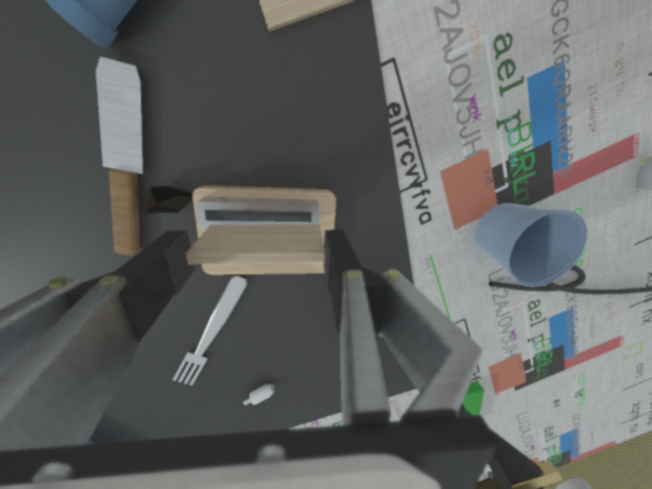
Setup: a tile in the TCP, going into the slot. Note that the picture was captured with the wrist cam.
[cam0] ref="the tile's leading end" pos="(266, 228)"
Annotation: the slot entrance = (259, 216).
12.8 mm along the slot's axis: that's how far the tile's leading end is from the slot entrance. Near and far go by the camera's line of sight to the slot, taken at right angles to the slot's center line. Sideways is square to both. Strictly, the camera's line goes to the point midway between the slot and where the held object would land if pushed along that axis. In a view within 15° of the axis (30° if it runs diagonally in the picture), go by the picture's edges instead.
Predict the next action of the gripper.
Swing the tile's tail end 4° toward the viewer, pivoting on its leading end. Twist it 2° clockwise, as seen from its tail end. Shift the tile 6.1 mm to the left and 2.7 mm toward the viewer. Then push it straight in.

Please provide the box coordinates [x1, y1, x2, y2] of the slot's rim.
[204, 209, 312, 222]

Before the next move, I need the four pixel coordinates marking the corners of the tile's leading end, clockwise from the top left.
(210, 224), (319, 224), (319, 232), (211, 233)

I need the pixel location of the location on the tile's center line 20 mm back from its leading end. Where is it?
(262, 241)

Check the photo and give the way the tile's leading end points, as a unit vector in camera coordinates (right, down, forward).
[-0.09, -0.44, 0.89]

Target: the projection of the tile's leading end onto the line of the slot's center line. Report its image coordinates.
(257, 221)

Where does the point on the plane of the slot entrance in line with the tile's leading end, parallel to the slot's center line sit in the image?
(267, 222)
